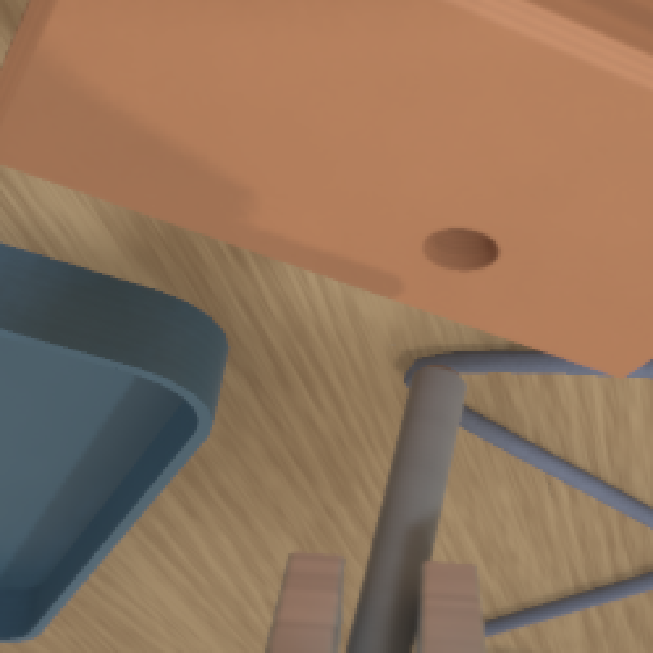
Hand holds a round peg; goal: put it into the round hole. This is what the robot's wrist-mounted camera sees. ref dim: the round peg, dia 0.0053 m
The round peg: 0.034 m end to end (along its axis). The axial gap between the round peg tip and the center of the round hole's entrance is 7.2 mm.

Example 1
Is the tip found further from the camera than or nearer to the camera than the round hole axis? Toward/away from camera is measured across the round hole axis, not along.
further

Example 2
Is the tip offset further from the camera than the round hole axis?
yes

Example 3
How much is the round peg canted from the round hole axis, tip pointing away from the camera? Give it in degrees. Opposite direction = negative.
3

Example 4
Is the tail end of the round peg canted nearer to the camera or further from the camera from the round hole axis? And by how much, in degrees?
3° nearer

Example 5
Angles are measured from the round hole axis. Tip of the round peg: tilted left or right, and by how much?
Right by 7°

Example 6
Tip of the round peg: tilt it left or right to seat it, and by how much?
Left by 7°
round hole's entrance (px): x=460, y=250
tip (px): x=441, y=374
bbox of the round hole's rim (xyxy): [422, 228, 499, 271]
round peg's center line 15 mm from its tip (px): x=407, y=524
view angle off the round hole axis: 57°
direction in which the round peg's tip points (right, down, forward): [0.21, -0.67, 0.71]
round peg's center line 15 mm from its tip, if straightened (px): x=429, y=532
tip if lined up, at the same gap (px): x=455, y=319
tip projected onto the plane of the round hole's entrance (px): x=446, y=307
